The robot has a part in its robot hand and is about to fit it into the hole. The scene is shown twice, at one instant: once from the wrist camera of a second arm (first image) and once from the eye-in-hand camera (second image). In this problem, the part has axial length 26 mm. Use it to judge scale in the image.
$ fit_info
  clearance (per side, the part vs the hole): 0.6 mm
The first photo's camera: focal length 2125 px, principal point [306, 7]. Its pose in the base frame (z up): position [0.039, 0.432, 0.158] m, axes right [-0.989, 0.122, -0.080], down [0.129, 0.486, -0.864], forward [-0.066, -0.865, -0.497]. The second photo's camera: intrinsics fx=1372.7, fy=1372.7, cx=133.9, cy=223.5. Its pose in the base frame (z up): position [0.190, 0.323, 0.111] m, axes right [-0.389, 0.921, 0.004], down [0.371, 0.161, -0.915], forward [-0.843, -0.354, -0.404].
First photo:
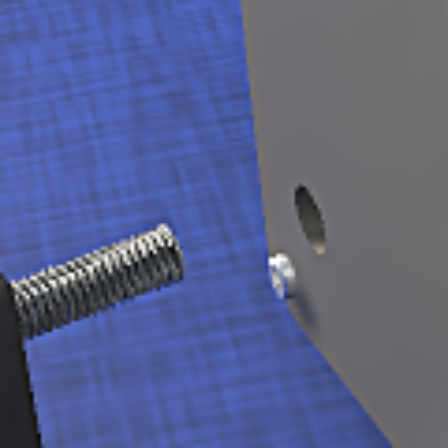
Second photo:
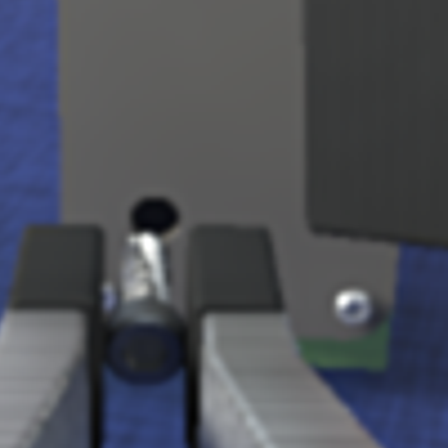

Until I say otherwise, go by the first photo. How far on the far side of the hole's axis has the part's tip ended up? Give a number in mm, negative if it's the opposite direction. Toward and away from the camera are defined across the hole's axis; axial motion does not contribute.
-0.8

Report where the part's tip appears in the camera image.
[173, 252]

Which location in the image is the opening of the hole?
[310, 219]

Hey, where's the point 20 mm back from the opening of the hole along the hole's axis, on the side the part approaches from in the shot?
[124, 281]

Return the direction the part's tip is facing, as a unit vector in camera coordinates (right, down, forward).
[0.87, -0.30, 0.39]

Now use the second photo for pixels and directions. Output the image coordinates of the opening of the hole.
[155, 219]

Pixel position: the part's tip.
[146, 254]

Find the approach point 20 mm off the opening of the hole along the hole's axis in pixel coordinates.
[143, 283]

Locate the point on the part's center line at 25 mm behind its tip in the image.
[145, 348]

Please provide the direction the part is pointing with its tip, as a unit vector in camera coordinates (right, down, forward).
[0.01, -0.40, 0.92]

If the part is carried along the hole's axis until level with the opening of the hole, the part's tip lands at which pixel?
[154, 210]

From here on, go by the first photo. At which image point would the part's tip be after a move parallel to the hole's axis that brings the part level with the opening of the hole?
[308, 206]

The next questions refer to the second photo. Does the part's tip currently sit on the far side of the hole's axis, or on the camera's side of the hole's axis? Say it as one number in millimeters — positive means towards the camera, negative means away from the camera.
1.4

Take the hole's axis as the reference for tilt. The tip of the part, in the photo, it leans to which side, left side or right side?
left
